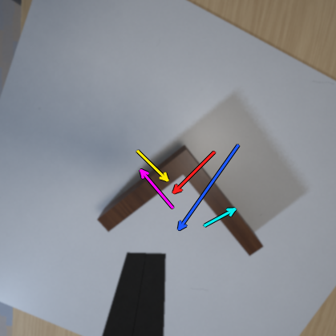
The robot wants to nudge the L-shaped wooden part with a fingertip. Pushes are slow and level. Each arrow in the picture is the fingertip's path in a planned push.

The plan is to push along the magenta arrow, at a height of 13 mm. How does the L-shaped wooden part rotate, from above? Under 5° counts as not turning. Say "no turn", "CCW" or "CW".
CW
